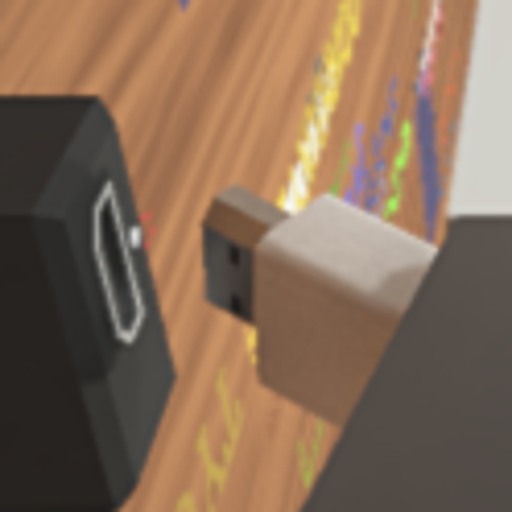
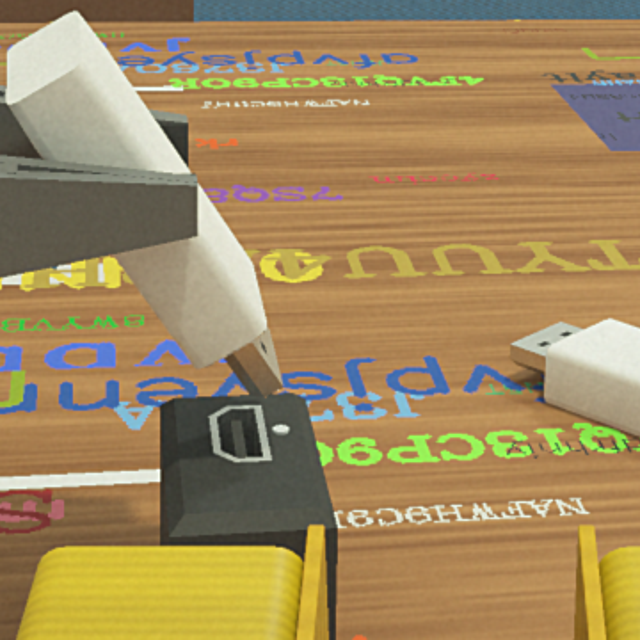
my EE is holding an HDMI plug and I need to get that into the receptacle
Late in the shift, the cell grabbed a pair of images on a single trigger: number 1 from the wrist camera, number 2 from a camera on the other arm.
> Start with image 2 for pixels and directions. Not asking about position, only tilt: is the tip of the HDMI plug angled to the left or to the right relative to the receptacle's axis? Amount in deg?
30° right
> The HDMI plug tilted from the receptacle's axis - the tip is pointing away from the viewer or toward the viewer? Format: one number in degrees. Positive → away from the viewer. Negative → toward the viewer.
12
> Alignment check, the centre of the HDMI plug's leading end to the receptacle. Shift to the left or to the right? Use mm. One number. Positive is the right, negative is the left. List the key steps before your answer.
Tip at (262, 367), receptacle at (238, 433)
Gap along the axis ≈ 8.9 mm
Pushed straight in, it lands at (261, 432)
Its miss has a component of 22.6 px to the right
Scale that way ≈ 7.83 px/mm
Offset = 22.6 / 7.83 = 2.9 mm
Answer: -2.9
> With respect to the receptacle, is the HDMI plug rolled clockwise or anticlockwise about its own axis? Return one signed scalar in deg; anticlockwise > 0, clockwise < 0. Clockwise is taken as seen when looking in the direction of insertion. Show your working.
Across its tip, its midline runs from (246, 376) to (277, 358)
Matched to the receptacle, that would run from (246, 376) to (277, 358)
So it's rolled about 0°
Answer: 0
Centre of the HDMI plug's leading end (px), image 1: (217, 250)
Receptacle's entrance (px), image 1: (116, 270)
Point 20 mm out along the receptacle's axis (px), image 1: (328, 266)
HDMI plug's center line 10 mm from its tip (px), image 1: (298, 292)
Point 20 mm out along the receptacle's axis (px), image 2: (239, 286)
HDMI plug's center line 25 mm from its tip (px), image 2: (159, 221)
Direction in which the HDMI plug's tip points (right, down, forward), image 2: [0.45, 0.77, 0.44]
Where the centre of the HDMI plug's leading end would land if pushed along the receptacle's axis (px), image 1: (124, 251)
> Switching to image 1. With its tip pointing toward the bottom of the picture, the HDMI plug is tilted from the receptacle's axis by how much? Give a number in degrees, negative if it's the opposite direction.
-25
